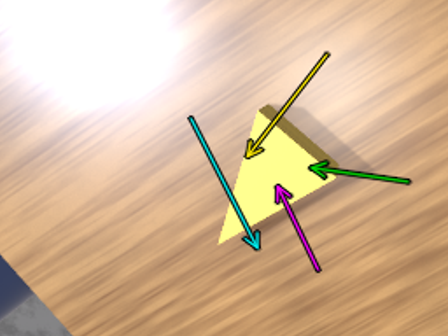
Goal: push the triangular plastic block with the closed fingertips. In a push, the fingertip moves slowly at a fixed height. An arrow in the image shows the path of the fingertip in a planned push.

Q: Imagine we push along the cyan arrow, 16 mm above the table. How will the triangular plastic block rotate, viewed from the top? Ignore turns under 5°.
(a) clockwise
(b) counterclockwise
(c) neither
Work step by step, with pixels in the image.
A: The push goes from (190, 118) to (257, 247).
In the image, it goes mostly down.
The center of mass is at (275, 172).
The push's line passes left of the center of mass.
Pushing down, left of the center of mass, turns it counterclockwise.
Answer: b
